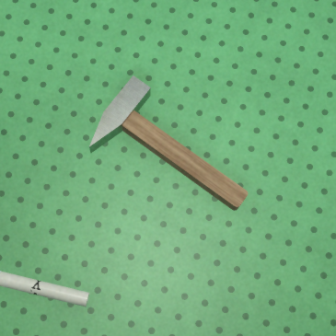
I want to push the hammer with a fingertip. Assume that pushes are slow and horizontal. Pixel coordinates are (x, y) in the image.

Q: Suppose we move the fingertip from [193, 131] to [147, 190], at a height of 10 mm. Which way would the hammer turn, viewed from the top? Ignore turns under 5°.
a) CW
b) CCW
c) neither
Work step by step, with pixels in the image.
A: In the image, it goes mostly down.
The center of mass is at [127, 116].
The push's line passes right of the center of mass.
Pushing down, right of the center of mass, turns it clockwise.
Answer: a
